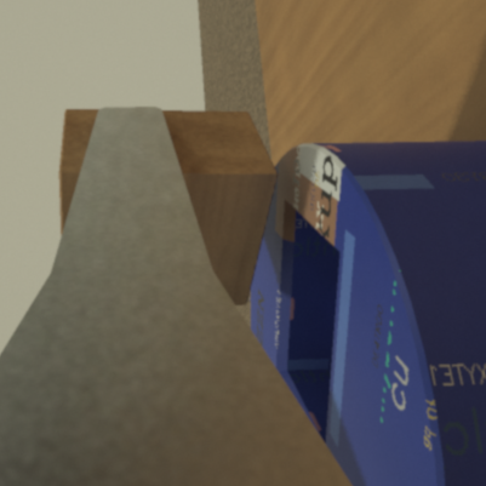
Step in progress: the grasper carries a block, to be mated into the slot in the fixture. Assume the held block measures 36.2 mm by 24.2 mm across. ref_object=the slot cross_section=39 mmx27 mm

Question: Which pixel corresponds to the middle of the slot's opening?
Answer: [302, 323]

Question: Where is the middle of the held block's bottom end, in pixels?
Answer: [248, 208]

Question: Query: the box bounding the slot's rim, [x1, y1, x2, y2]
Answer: [278, 210, 334, 456]

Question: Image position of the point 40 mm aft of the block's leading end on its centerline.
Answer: [69, 208]

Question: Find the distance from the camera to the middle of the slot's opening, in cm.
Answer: 12.0 cm

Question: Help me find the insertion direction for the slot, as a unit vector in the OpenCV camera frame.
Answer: [1.00, -0.02, 0.04]

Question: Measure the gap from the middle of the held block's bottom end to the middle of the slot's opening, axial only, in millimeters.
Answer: 7.4 mm

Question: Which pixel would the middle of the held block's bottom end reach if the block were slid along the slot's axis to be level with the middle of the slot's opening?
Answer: [280, 207]

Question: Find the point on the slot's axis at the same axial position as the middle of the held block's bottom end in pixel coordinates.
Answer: [265, 324]

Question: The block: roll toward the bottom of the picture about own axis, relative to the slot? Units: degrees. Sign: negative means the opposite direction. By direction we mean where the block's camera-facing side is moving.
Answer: 22

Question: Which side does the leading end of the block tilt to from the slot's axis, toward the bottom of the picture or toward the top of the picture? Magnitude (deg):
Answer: down, 1 deg

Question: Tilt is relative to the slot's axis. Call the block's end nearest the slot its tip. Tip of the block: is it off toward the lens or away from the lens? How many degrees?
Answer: Away from the lens, 3°

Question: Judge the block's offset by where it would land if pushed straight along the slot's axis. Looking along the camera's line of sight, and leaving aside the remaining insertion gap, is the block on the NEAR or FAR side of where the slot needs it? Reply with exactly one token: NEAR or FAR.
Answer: FAR
